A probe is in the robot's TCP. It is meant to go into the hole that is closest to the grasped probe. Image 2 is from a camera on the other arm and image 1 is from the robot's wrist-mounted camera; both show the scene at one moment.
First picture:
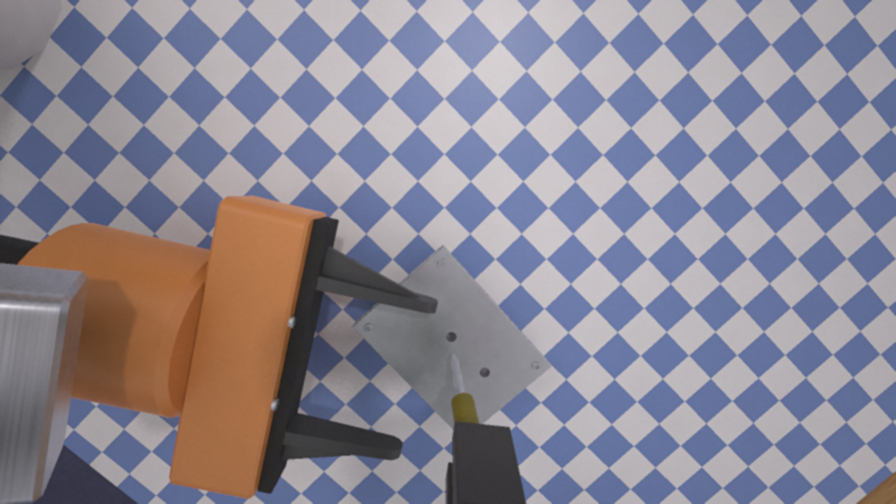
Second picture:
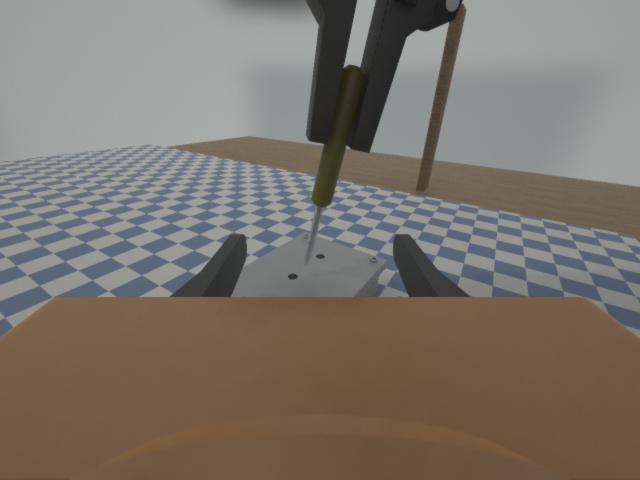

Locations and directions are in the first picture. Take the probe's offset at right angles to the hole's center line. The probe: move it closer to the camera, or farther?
Closer
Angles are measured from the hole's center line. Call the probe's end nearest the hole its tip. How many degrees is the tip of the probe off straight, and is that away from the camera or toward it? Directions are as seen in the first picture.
14°, toward the camera
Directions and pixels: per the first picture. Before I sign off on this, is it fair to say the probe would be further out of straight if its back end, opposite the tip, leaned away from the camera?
Yes
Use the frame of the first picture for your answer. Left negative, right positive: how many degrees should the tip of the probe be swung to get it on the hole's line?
3°
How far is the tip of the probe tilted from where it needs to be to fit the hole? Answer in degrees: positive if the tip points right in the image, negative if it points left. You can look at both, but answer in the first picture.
-3°
